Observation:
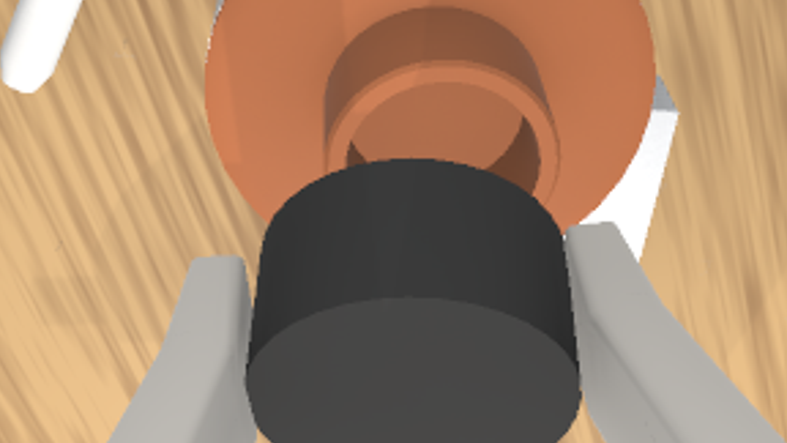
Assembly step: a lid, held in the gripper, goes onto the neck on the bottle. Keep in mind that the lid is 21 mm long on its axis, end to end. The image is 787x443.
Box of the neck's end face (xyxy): [328, 66, 556, 260]
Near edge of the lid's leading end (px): (394, 157)
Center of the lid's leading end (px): (413, 265)

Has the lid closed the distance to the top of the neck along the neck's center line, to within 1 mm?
No

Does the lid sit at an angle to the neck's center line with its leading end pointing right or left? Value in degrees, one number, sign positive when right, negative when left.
5

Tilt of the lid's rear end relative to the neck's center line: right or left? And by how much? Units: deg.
Left, 5°
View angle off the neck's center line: 32°
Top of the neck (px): (443, 167)

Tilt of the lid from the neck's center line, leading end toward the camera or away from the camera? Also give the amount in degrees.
Toward, 12°

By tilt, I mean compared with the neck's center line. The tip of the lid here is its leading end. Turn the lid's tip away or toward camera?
away

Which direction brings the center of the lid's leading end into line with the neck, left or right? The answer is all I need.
Right

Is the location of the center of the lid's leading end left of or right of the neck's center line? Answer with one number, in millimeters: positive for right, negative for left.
-5.6
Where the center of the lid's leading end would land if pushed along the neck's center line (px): (403, 170)
